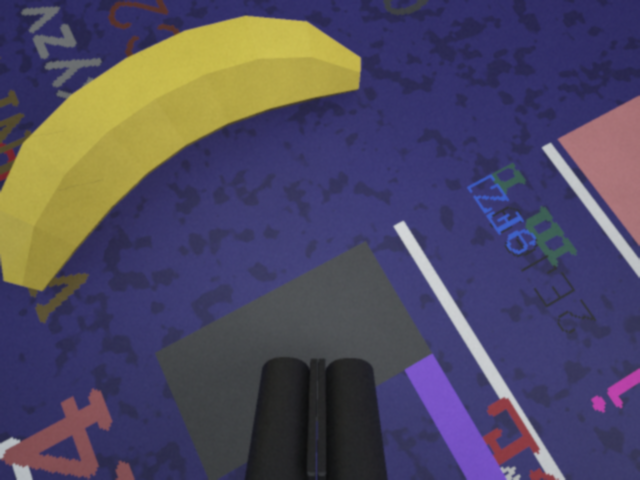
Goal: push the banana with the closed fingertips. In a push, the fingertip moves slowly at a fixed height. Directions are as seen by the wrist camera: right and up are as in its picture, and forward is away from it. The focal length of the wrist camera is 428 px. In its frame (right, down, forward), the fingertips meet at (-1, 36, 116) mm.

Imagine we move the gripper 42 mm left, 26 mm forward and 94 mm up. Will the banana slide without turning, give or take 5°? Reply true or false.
false

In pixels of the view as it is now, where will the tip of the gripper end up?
(192, 63)
